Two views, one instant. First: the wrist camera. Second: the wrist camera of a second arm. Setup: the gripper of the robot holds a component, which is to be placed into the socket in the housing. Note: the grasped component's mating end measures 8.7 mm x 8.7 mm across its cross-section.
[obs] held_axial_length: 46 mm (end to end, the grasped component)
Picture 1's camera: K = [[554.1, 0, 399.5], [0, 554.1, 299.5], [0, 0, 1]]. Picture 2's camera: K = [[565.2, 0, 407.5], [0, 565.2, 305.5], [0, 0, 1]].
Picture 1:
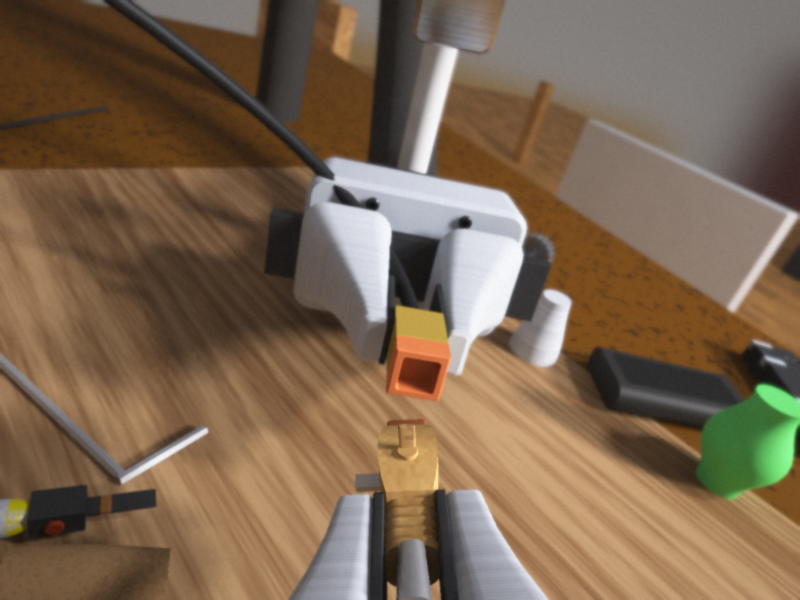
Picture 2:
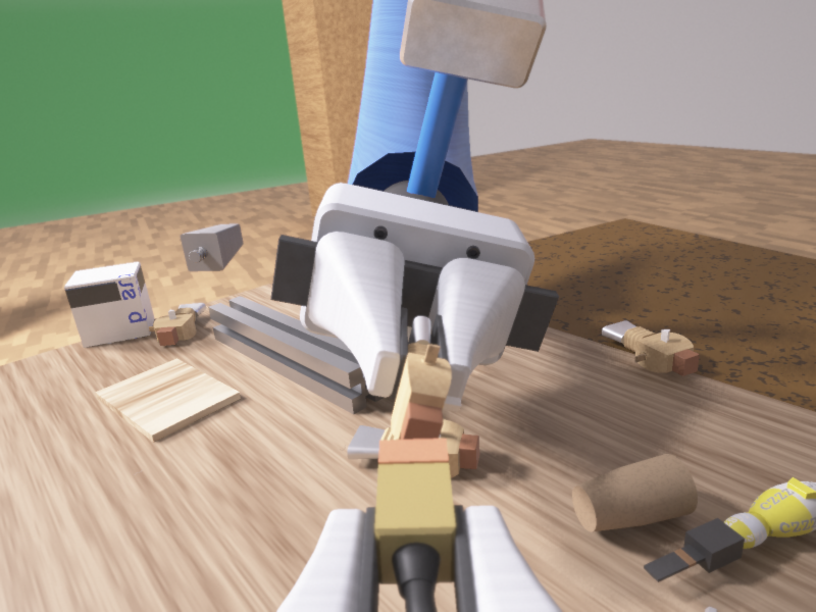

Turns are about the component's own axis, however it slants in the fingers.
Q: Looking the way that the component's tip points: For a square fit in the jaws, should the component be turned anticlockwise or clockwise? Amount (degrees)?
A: 0°
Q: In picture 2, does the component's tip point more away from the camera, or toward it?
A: Toward
